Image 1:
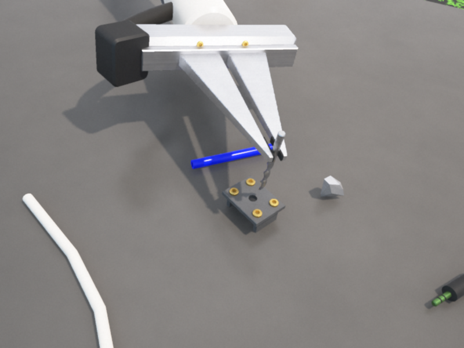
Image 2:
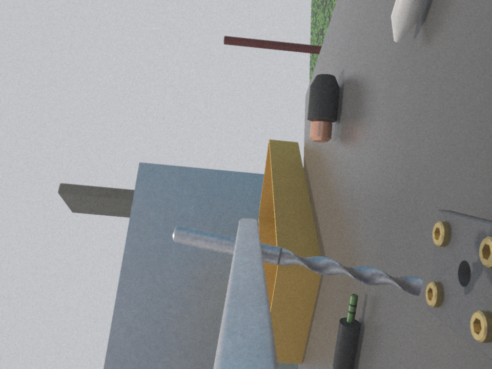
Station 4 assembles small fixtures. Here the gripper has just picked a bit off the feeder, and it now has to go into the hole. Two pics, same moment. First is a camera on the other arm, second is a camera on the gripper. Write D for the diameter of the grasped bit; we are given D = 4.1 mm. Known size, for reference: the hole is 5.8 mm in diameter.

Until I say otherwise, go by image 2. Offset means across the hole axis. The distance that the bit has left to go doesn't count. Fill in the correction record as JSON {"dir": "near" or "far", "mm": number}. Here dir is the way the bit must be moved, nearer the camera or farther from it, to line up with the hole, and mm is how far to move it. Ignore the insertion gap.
{"dir": "near", "mm": 2.6}
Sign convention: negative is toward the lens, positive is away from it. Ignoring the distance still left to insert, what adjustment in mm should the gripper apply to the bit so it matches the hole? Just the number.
-2.6
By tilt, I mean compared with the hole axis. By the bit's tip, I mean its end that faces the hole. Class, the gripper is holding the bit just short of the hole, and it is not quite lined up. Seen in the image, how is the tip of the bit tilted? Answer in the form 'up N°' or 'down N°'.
down 7°
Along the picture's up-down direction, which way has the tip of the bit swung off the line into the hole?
Downward
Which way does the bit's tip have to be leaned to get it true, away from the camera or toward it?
Away
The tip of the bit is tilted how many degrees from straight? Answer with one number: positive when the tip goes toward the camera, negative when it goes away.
+10°
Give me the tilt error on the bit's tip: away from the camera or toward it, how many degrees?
Toward the camera, 10°
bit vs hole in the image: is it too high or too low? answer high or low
low
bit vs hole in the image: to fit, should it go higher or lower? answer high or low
high
